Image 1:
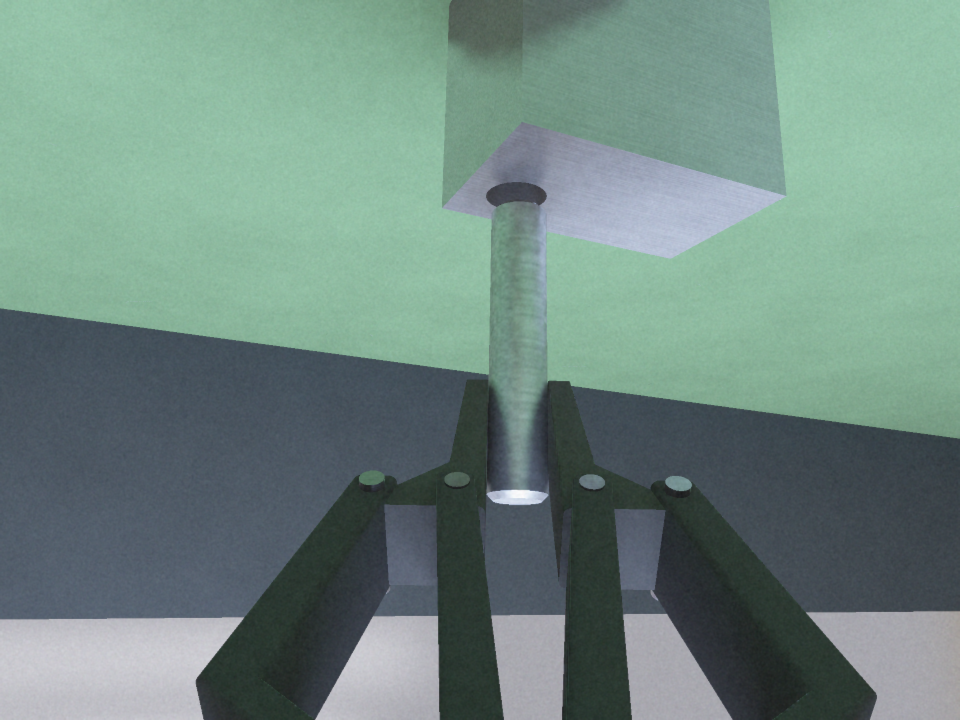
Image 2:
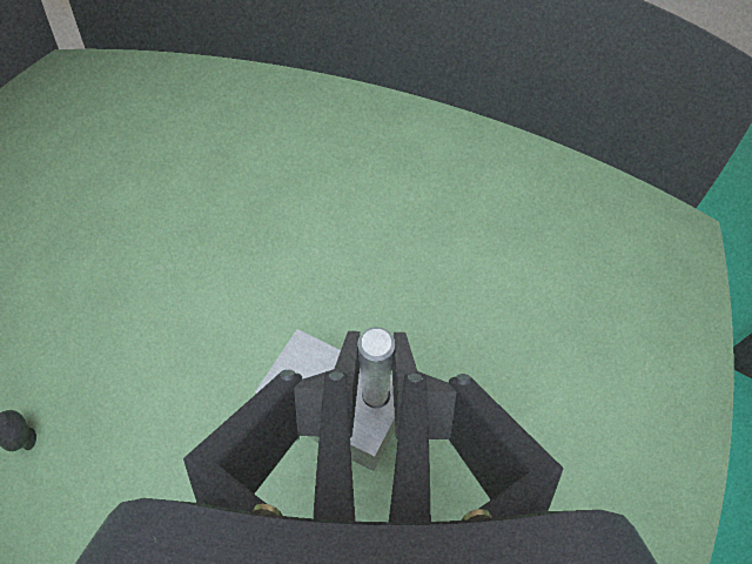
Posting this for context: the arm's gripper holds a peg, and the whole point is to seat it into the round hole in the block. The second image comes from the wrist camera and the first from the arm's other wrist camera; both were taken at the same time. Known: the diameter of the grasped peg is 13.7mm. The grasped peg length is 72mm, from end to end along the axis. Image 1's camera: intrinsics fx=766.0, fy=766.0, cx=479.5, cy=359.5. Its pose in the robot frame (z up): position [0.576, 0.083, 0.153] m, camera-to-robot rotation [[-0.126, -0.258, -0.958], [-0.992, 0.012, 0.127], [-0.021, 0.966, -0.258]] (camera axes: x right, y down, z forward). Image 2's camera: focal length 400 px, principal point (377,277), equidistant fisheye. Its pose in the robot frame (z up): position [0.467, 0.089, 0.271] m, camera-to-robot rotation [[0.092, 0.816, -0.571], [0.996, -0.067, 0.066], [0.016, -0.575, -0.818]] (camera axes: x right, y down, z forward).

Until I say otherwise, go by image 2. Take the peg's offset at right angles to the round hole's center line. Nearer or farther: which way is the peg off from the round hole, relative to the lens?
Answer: Nearer

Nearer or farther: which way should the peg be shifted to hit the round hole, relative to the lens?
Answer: Farther

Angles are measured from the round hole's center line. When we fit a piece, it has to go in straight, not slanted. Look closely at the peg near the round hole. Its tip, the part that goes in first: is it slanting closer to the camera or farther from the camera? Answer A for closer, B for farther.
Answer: B

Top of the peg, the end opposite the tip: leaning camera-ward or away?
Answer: Camera-ward
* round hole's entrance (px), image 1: (516,196)
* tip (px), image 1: (518,210)
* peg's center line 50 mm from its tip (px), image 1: (517,403)
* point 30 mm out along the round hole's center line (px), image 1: (515,309)
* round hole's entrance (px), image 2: (376,395)
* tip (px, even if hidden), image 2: (375,394)
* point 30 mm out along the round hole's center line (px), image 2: (377,375)
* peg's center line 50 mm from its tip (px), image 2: (375,362)
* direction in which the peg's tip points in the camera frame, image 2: [-0.01, 0.53, 0.85]
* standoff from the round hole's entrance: 4.2 mm
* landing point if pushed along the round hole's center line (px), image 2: (375,396)
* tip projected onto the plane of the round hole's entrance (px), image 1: (518,195)

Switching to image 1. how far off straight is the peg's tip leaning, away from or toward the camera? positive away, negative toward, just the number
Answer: +3°

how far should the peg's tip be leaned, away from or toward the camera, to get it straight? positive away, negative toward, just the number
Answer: -3°

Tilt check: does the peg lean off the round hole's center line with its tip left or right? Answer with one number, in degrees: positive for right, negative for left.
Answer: 0

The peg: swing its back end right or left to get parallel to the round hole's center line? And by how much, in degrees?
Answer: 0°

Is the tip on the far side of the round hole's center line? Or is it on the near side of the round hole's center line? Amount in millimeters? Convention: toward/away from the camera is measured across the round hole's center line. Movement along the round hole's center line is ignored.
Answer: near side, 0.9 mm

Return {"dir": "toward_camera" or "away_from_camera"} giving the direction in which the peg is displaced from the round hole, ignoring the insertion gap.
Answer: {"dir": "toward_camera"}
